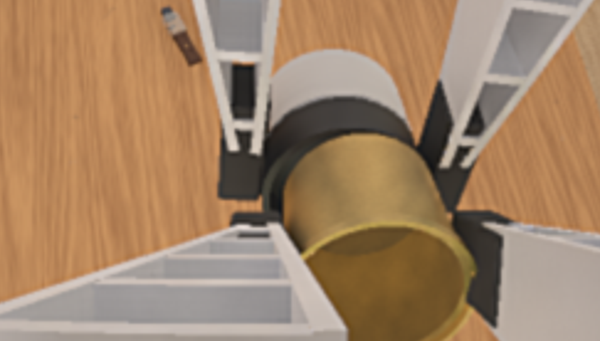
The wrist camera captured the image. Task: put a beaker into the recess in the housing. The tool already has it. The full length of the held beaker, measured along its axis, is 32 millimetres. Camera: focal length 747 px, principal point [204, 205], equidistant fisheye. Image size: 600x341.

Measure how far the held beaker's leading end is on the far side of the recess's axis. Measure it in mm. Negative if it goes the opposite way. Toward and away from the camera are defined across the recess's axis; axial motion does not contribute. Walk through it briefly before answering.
Leading end at [358, 198], recess at [345, 199]
Gap along the axis ≈ 10.0 mm
Pushed straight in, it lands at [353, 171]
Its miss has a component of 25.6 px closer to the camera
Scale that way ≈ 3.43 px/mm
Offset = 25.6 / 3.43 = 7.5 mm
Answer: -7.5
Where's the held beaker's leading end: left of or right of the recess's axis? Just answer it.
right
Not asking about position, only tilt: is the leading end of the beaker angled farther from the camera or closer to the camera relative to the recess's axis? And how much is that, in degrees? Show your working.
Leading end at [358, 198]
30 mm back along its center line: [377, 294]
If it were straight, that would be at [377, 296]
The difference has a component of 2.3 px closer to the camera
At about 3.68 px/mm, that's 2.3 / 3.68 = 0.6 mm
Its back end leans asin(0.6 / 30) = 1° that way, so its leading end points farther from the camera
Answer: 1° farther
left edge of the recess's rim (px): [270, 213]
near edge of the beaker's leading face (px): [347, 135]
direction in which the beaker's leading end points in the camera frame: [0.04, -0.60, 0.80]
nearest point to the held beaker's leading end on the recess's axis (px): [350, 226]
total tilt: 1°
